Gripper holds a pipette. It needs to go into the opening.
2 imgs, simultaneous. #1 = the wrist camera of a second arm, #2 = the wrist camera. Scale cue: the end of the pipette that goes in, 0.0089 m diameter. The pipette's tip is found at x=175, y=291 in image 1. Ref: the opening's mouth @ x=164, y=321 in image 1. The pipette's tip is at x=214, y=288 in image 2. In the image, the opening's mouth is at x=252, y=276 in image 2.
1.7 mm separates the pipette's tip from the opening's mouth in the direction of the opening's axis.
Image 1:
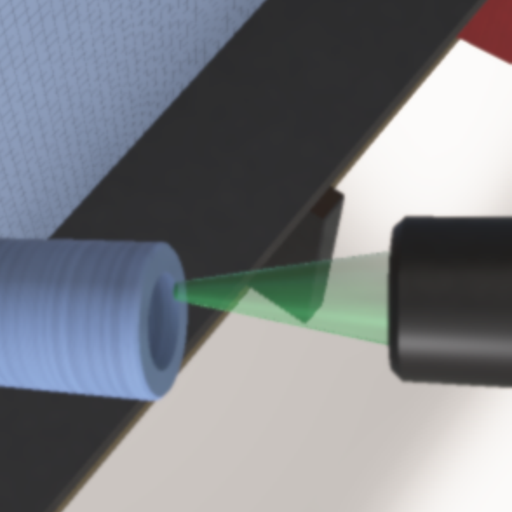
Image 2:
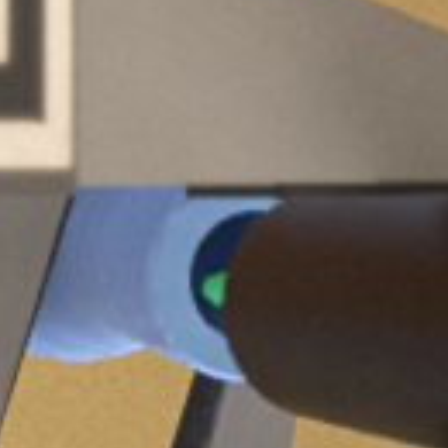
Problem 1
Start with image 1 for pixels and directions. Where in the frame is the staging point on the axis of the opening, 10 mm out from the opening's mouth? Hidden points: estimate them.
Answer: x=261, y=327
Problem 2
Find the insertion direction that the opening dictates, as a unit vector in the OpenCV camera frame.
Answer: [-0.88, -0.02, 0.48]
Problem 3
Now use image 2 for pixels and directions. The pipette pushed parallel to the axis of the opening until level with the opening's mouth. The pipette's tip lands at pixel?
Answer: x=207, y=285
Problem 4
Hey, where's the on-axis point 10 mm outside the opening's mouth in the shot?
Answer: x=302, y=291
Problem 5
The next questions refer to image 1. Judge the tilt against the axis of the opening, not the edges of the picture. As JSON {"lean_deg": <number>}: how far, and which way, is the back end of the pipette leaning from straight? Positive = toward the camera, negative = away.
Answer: {"lean_deg": -4}
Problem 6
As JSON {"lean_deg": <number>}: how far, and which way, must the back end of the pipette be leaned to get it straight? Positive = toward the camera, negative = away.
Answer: {"lean_deg": 4}
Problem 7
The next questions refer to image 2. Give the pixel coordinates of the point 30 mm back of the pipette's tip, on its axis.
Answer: x=384, y=311
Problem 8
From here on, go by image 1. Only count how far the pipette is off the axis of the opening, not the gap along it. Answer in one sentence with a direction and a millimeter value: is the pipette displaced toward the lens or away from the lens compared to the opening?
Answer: It is displaced 1.9 mm toward the lens.
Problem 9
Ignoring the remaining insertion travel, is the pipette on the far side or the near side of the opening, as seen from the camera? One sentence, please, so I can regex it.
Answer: It is on the near side.
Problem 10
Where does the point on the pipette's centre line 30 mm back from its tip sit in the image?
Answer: x=505, y=301
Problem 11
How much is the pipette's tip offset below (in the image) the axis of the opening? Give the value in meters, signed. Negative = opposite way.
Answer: -0.0032
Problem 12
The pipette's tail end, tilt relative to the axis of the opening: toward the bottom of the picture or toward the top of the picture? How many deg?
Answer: Up, 1°
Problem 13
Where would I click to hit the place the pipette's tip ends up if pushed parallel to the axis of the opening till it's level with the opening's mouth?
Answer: x=159, y=290
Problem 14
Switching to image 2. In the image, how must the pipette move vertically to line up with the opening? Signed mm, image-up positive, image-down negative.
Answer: +1.7 mm
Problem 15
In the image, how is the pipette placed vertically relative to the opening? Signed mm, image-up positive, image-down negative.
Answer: -1.7 mm
